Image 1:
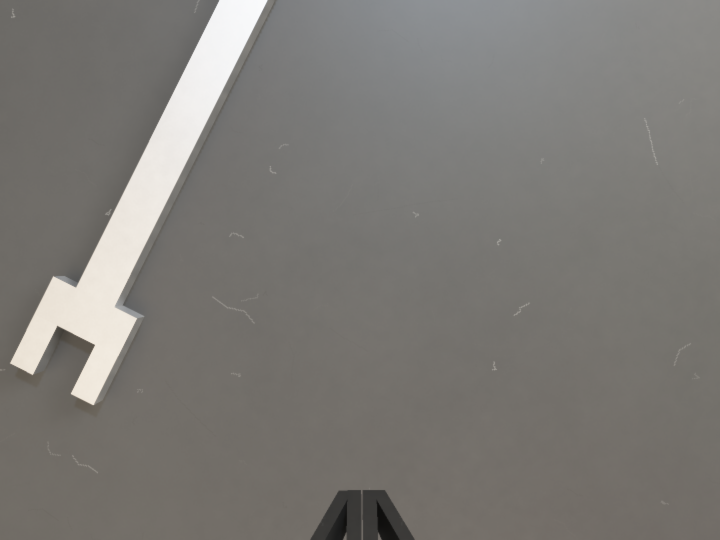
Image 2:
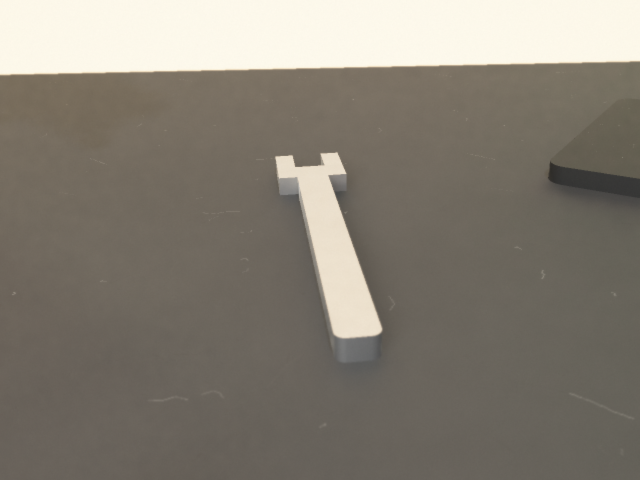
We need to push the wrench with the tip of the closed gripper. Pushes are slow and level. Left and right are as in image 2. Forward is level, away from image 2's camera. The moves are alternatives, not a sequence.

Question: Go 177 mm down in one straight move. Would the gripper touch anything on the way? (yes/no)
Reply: yes

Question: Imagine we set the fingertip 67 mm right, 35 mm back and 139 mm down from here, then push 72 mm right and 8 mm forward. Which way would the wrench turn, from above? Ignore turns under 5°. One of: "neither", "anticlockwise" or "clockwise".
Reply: anticlockwise

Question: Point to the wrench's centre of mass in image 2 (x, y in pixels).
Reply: (323, 222)
